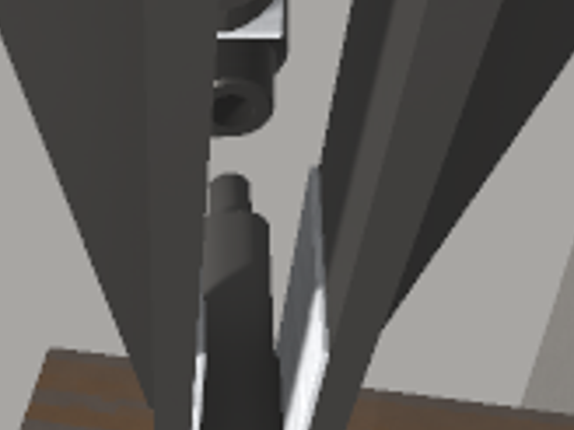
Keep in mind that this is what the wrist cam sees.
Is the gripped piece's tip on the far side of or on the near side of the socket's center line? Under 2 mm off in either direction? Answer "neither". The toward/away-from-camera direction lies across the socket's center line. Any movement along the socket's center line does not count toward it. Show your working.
Leading end at (229, 185), socket at (231, 111)
Gap along the axis ≈ 10.7 mm
Pushed straight in, it lands at (231, 103)
Its miss has a component of 8.3 px to the near side
Scale that way ≈ 5.99 px/mm
Offset = 8.3 / 5.99 = 1.4 mm
Final answer: neither
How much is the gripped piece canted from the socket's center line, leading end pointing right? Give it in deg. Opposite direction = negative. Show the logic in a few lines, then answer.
Leading end at (229, 185)
20 mm back along its center line: (234, 348)
If it were straight, that would be at (224, 348)
The difference has a component of 10.6 px right
At about 9.26 px/mm, that's 10.6 / 9.26 = 1.1 mm
Its tail end leans asin(1.1 / 20) = 3° that way, so its leading end points left
Final answer: -3
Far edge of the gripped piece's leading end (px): (228, 198)
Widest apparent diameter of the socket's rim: 47 px
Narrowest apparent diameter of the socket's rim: 32 px
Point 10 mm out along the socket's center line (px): (229, 187)
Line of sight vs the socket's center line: 52°
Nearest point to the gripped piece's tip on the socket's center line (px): (228, 193)
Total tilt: 3°
